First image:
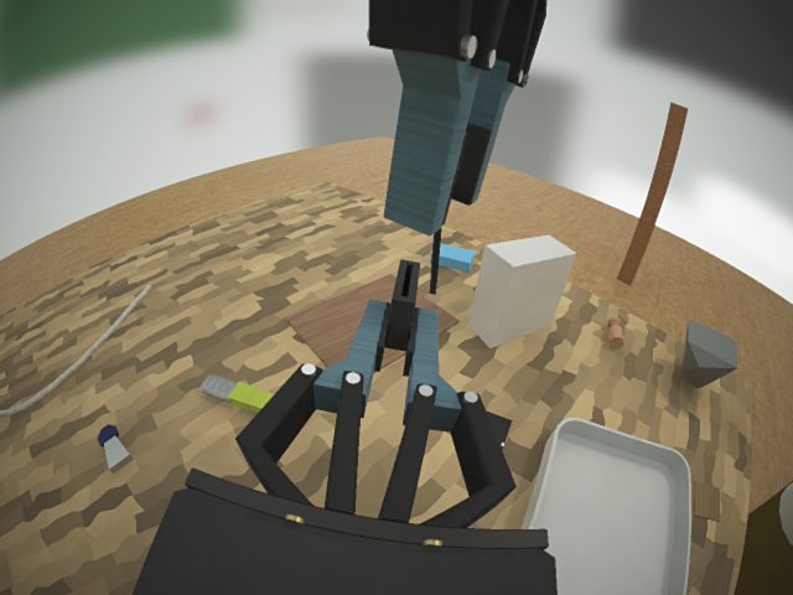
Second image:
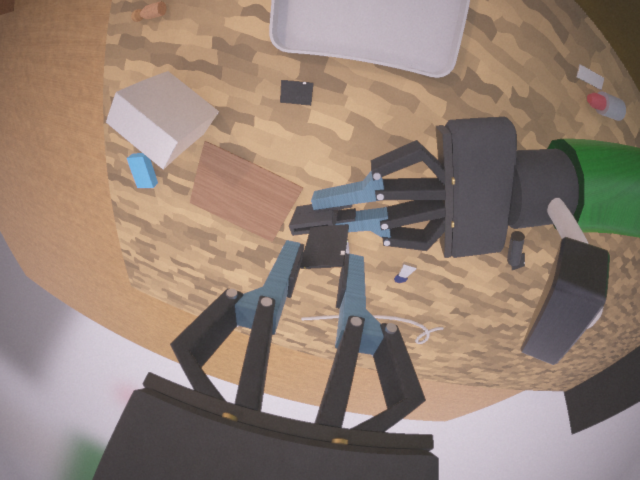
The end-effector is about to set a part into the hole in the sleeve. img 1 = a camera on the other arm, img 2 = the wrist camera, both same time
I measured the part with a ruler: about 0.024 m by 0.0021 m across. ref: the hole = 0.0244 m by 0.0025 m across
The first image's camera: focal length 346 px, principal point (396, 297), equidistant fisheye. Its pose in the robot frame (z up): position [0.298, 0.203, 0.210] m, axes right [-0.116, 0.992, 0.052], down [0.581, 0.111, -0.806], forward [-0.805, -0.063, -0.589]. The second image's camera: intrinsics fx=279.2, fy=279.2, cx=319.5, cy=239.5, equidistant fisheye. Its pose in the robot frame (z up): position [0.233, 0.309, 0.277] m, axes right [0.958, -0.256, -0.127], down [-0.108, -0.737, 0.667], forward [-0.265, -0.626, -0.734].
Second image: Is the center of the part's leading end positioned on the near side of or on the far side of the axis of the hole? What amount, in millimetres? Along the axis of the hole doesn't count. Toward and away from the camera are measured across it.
15.3 mm to the near side
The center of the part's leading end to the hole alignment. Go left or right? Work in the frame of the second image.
left
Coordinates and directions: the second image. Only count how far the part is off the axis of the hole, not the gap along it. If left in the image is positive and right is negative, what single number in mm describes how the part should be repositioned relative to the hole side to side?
+11.2 mm
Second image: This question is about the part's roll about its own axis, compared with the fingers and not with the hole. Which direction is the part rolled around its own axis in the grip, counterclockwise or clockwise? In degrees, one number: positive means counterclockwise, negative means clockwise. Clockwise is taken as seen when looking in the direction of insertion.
22.9
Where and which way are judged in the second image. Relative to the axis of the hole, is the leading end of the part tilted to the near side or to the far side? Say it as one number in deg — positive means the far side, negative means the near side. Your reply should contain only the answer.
-6.6
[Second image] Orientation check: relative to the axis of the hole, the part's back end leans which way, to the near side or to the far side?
far side
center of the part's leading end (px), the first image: (433, 276)
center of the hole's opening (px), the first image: (407, 278)
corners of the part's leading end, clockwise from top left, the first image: (431, 260), (437, 260), (435, 294), (429, 294)
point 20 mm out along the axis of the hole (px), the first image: (414, 235)
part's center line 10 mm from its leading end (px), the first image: (435, 250)
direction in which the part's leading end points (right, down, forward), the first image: [-0.02, 0.84, 0.55]
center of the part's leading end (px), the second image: (329, 226)
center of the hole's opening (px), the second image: (311, 228)
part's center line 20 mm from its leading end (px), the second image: (324, 250)
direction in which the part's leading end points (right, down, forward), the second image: [0.16, -0.70, 0.70]
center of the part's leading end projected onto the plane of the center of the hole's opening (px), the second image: (332, 214)
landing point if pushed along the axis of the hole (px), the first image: (426, 306)
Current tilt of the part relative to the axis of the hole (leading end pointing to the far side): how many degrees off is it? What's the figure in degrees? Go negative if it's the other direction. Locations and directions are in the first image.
-2.1
